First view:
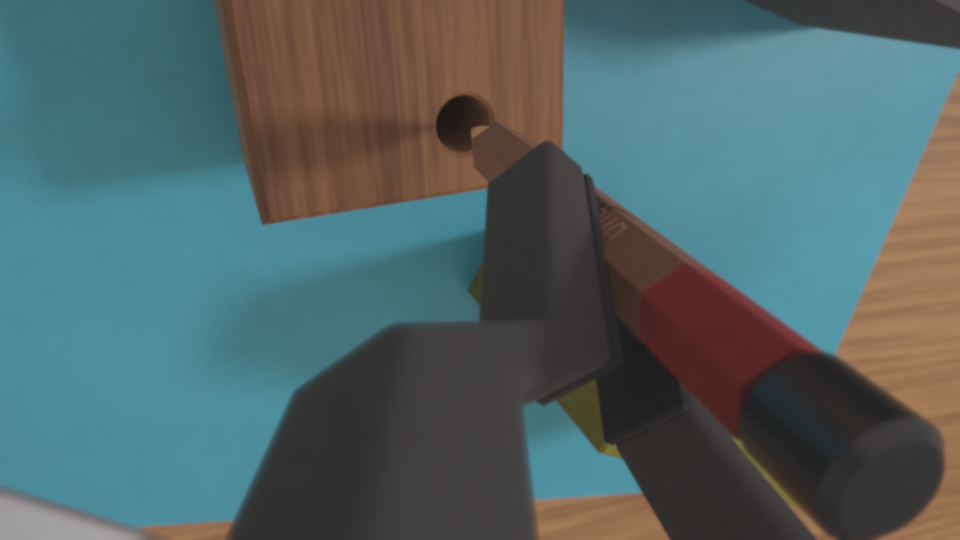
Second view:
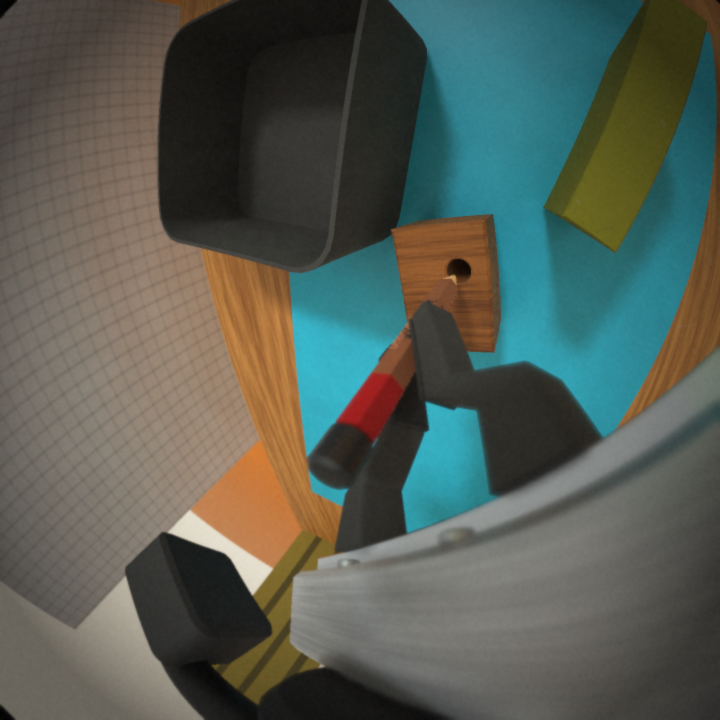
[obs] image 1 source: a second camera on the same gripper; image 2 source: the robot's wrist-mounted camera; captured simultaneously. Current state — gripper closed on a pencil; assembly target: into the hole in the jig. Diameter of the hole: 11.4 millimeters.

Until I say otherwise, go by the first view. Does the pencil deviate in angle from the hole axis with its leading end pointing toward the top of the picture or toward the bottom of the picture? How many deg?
1° down
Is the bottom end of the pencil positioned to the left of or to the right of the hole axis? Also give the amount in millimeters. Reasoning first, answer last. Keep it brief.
Leading end at (473,129), hole at (464,125)
Gap along the axis ≈ 6.2 mm
Pushed straight in, it lands at (462,122)
Its miss has a component of 1.8 px to the left
Scale that way ≈ 4.82 px/mm
Offset = 1.8 / 4.82 = 0.4 mm
=> 0.4 mm left
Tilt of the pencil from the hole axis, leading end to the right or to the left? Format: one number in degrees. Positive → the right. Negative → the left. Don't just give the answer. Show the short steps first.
Leading end at (473,129)
50 mm back along its center line: (573,216)
If it were straight, that would be at (605,216)
The difference has a component of 31.2 px to the left
At about 6.92 px/mm, that's 31.2 / 6.92 = 4.5 mm
Its rear end leans asin(4.5 / 50) = 5° that way, so its leading end points to the right
=> 5
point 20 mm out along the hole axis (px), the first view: (502,150)
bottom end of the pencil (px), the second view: (454,275)
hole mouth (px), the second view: (458,271)
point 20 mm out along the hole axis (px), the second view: (449,283)
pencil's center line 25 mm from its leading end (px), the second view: (440,298)
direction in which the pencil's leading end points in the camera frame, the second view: [0.43, -0.56, 0.71]
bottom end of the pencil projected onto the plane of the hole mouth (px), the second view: (457,272)
